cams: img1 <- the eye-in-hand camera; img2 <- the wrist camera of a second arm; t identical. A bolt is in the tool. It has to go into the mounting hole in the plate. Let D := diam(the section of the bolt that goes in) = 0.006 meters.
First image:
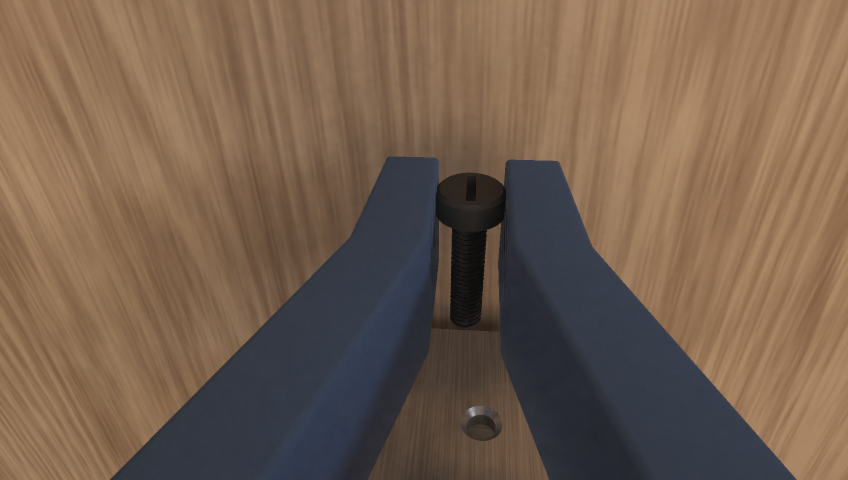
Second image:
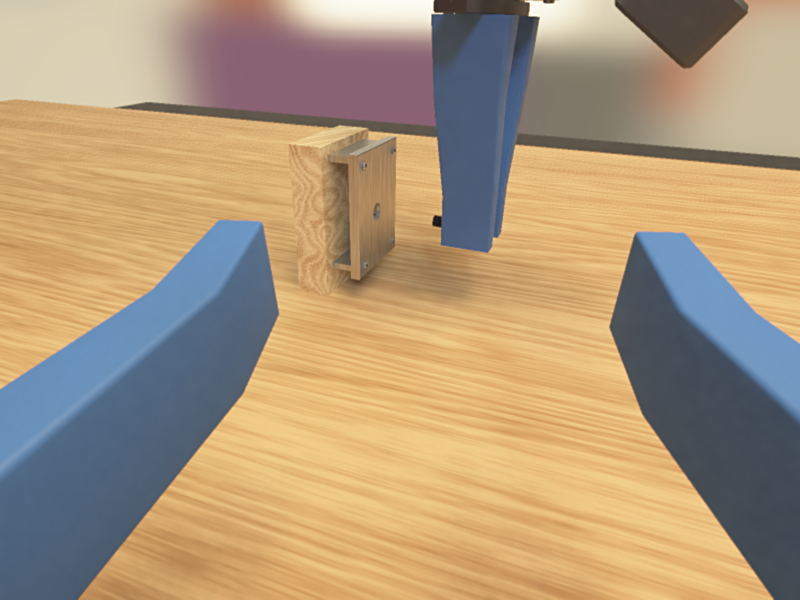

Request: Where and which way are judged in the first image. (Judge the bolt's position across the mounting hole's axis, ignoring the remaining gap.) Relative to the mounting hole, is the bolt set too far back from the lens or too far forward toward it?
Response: Too far back from the lens, 1.8 mm.
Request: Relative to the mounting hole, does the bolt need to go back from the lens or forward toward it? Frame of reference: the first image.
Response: Forward toward the lens, 1.8 mm.
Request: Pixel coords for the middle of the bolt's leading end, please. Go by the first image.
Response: [465, 318]
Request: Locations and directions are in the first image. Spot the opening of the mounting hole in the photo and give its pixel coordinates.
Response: [481, 422]
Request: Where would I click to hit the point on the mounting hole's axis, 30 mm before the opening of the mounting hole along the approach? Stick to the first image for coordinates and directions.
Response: [488, 319]
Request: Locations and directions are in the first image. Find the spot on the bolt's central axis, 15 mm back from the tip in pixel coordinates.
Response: [468, 255]
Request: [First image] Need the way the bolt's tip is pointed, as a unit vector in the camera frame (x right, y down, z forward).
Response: [0.01, 0.81, 0.58]
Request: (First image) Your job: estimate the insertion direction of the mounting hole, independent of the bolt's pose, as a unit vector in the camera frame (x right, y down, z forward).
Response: [0.01, 0.81, 0.58]
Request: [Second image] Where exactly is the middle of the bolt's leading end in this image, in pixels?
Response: [433, 220]
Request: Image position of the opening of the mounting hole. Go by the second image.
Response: [376, 211]
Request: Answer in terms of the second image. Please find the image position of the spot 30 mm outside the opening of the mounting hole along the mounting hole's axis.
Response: [435, 220]
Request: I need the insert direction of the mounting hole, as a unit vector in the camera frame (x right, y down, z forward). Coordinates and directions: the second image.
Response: [-0.93, -0.19, 0.31]
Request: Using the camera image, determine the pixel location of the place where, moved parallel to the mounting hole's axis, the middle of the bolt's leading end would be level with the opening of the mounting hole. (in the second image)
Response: [380, 212]
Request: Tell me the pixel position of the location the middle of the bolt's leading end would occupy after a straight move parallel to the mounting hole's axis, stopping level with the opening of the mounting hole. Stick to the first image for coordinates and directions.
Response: [461, 414]
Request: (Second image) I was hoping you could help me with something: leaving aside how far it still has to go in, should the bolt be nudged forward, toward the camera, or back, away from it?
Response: forward
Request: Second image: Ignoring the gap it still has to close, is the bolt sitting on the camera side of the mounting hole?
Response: No
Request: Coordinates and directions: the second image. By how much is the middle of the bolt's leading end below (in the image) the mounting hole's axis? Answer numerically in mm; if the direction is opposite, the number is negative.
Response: +0.3
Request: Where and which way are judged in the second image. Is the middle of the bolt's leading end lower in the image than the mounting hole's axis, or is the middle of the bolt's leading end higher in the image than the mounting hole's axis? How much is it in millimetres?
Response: 0.3 mm lower
